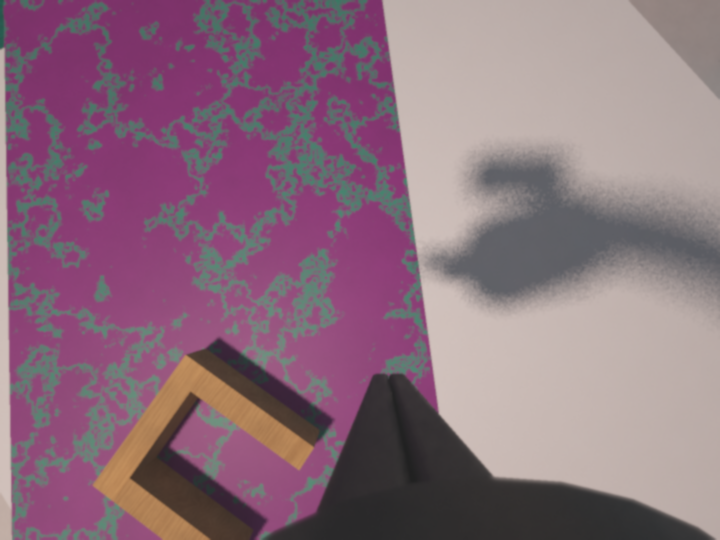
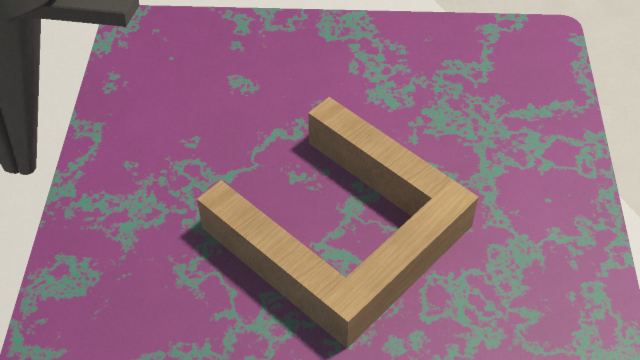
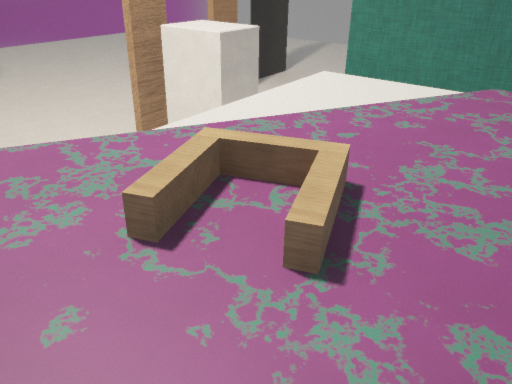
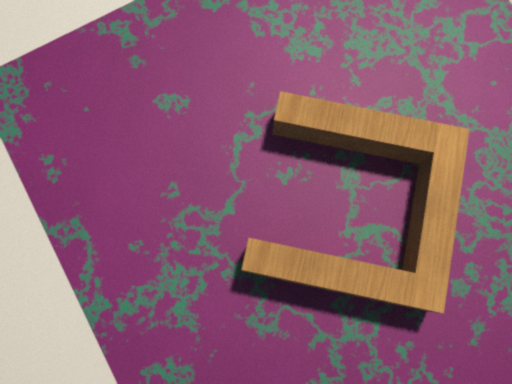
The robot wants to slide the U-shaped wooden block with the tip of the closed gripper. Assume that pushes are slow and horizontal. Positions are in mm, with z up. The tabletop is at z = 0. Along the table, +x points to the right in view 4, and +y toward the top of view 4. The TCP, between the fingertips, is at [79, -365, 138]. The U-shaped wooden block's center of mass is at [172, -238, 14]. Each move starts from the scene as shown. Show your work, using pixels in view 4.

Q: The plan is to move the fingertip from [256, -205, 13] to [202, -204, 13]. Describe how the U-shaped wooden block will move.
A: Center of mass: [372, 205]
Path: [503, 153] to [417, 151]
Looking along the push, its line passes 35 mm right of the center of mass.
Pushing on the right turns it counterclockwise.
Answer: It slides, and turns counterclockwise by about 15° (seen from above).

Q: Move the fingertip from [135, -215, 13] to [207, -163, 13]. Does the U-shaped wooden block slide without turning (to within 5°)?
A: Center of mass: [372, 205]
Path: [311, 169] to [421, 91]
Looking along the push, its line passes 40 mm left of the center of mass.
Pushing on the left turns it clockwise.
Answer: No

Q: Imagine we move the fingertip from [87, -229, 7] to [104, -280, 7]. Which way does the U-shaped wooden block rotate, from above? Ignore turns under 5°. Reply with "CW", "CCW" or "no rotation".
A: Center of mass: [372, 205]
Path: [235, 193] to [261, 275]
Looking along the push, its line passes 78 mm right of the center of mass.
Pushing on the right turns it counterclockwise.
Answer: CCW

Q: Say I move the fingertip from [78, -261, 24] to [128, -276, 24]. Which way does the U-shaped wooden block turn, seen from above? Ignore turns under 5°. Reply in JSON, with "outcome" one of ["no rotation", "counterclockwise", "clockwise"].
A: Center of mass: [372, 205]
Path: [218, 241] to [304, 267]
Looking along the push, its line passes 49 mm right of the center of mass.
Pushing on the right turns it counterclockwise.
Answer: {"outcome": "counterclockwise"}

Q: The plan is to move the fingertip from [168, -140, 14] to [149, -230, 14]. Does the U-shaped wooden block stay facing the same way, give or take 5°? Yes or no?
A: Center of mass: [372, 205]
Path: [359, 57] to [333, 192]
Looking along the push, its line passes 25 mm right of the center of mass.
Pushing on the right turns it counterclockwise.
Answer: No
